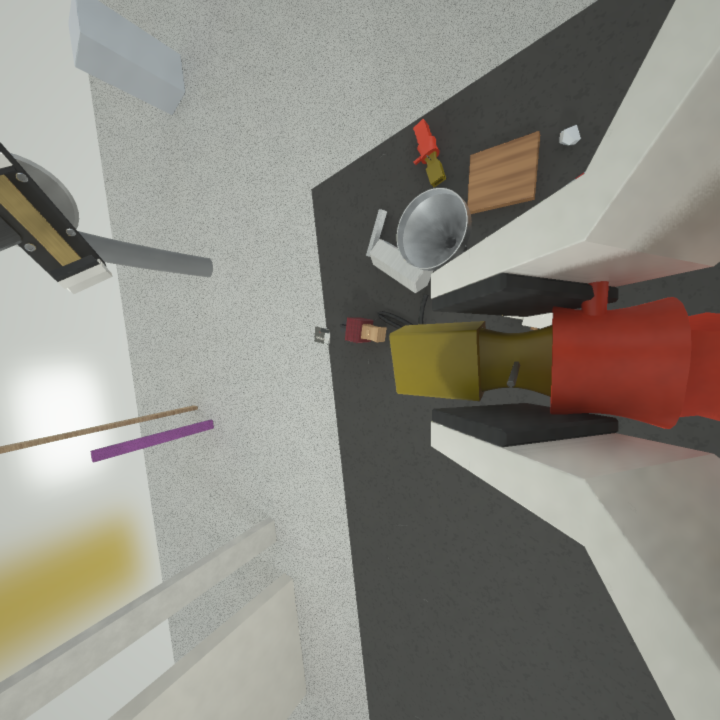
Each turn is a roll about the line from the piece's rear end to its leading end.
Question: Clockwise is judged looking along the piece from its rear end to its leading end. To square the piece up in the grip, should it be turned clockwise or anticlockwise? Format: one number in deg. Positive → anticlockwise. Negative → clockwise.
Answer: -17.6
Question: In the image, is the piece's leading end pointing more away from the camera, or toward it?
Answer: Away
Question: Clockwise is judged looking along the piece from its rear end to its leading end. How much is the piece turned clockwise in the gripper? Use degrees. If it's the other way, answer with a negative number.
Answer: -17.6
